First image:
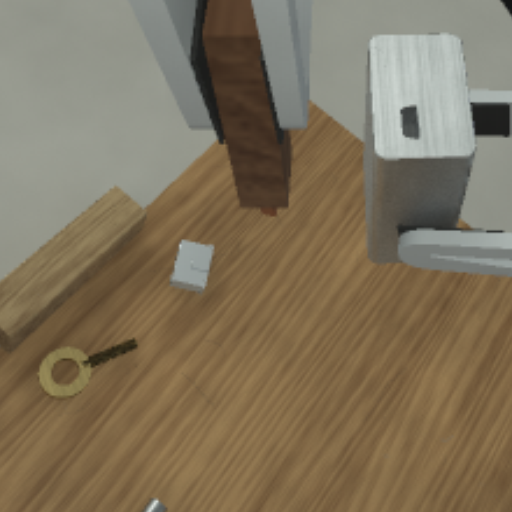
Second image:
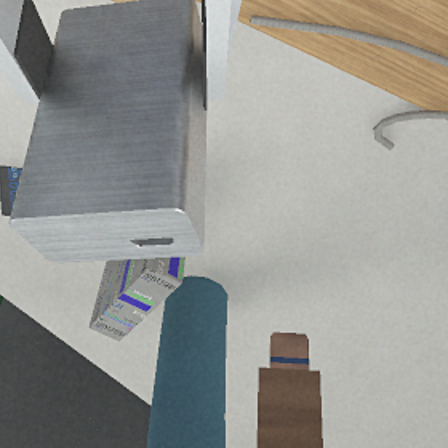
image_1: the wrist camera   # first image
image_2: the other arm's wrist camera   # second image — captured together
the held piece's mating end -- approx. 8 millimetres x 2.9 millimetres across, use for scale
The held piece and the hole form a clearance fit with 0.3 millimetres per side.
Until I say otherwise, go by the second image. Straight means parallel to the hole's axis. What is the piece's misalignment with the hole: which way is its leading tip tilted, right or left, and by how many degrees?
Right, 4 degrees

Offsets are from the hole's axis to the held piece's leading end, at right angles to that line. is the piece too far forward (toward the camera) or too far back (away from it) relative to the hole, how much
too far back, 24 mm

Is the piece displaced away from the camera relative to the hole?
Yes

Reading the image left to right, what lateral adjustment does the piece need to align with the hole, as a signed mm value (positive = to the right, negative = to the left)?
-27 mm

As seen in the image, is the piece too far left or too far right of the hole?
Too far right
